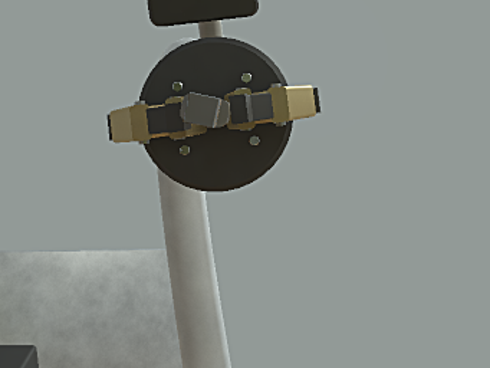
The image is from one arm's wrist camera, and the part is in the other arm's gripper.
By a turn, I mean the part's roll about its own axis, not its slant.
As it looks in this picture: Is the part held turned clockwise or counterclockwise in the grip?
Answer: Clockwise
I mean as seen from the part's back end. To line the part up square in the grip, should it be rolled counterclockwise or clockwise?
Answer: Clockwise
